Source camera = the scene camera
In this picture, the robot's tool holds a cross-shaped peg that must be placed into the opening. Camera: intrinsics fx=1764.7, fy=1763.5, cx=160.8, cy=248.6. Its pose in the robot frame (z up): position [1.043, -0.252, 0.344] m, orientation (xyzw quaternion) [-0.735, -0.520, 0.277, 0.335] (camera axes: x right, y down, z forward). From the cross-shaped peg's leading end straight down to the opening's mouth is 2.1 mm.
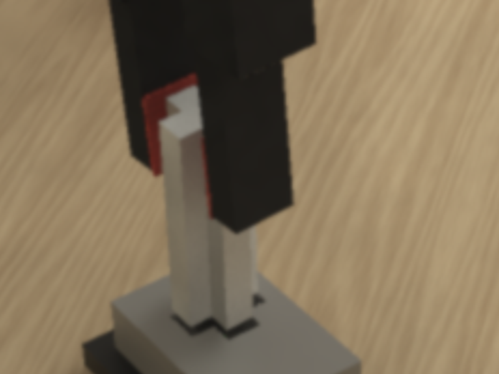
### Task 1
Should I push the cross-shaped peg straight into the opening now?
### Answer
No. Swing the cross-shaped peg's top 3° away from the camera, pivoting on its leading end. Shift the cross-shaped peg 0.8 mm right and 1.0 mm toward the camera. Then guide it straight in.

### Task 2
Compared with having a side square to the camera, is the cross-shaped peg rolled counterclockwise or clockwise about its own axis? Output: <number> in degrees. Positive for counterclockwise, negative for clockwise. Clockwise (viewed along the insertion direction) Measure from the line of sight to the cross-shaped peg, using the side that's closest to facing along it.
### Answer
+34

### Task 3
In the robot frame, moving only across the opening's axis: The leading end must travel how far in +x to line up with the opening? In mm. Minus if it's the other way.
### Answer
+1.2

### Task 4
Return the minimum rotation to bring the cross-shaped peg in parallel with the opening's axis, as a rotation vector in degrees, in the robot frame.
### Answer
[-1, -3, 0]

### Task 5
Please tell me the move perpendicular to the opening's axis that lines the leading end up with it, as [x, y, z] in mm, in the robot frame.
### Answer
[1.2, 0.5, 0.0]

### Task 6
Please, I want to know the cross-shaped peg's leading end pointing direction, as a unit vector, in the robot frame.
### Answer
[-0.05, 0.01, -1.00]
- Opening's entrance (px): (218, 308)
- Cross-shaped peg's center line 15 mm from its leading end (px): (213, 260)
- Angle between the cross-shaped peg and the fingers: 5°
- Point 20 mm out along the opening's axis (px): (215, 252)
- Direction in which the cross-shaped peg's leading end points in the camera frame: [0.05, 0.75, 0.66]
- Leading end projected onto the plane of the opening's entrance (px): (215, 306)
